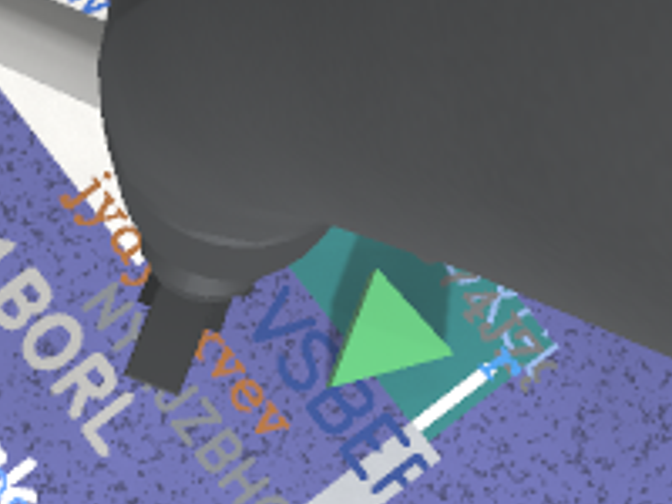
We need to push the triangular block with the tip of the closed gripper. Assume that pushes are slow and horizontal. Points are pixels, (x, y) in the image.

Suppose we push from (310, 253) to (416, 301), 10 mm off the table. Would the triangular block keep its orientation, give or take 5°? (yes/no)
no

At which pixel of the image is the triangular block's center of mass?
(383, 337)
